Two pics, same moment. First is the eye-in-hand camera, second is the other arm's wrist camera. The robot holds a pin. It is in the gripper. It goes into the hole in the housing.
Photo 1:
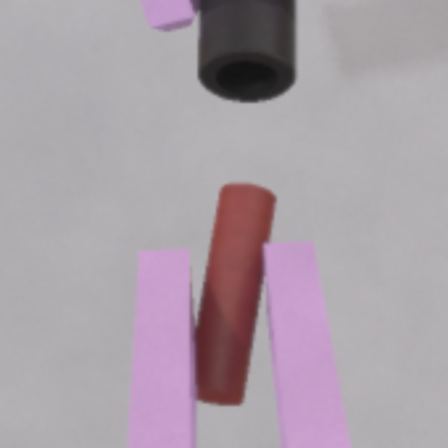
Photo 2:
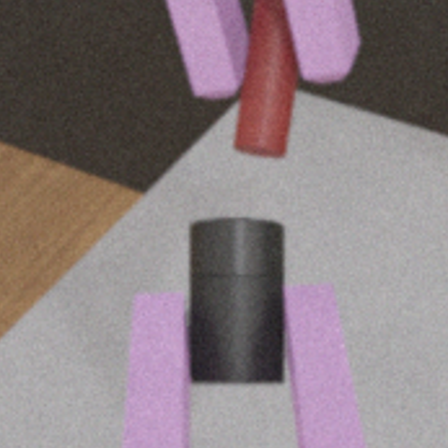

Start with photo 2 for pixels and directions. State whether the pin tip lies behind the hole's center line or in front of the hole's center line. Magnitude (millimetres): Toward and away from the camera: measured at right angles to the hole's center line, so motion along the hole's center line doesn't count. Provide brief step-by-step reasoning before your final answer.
Photo 2: tip at x=259, y=152, hole at x=236, y=224
Photo 1: tip at x=248, y=195, hole at x=246, y=78
Let g be the gap along the axis, d the offset away from photo 2's camera, and s the offset to the right in photo 2
s ≈ 3.5 mm
In photo 2 it looks 11.5 mm out along the axis: 0.99 g - 0.14 d = 11.5
In photo 1 it looks 17.2 mm out along the axis: 0.85 g + 0.49 d + 0.18 s = 17.2
Solving: g = 13.2 mm, d = 11.0 mm
So: Behind, 11.0 mm

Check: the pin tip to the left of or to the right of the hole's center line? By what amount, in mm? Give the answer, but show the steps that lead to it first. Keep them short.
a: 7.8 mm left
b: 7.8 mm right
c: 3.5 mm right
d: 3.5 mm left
Tip at x=259, y=152, hole at x=236, y=224
Gap along the axis ≈ 13.1 mm
Pushed straight in, it lands at x=259, y=234
Its miss has a component of 22.4 px to the right
Scale that way ≈ 6.46 px/mm
Offset = 22.4 / 6.46 = 3.5 mm
So: c

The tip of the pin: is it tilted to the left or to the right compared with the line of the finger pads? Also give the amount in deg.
Left, 12°

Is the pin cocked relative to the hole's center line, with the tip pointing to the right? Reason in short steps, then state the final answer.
Tip at x=259, y=152
20 mm back along its center line: x=277, y=29
If it were straight, that would be at x=259, y=27
The difference has a component of 18.4 px to the right
At about 6.25 px/mm, that's 18.4 / 6.25 = 2.9 mm
Its back end leans asin(2.9 / 20) = 8° that way, so its tip points to the left
So: No
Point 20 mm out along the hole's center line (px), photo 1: x=244, y=203
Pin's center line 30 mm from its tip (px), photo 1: x=215, y=385
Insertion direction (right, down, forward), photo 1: [0.00, -0.94, 0.33]
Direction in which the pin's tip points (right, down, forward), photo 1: [0.15, -0.95, 0.29]
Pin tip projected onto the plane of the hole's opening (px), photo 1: x=249, y=118

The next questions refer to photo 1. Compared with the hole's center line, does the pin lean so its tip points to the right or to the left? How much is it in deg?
Right, 8°

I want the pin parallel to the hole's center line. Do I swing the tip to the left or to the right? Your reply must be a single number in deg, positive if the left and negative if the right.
8

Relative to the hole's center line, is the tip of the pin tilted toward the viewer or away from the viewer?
Toward
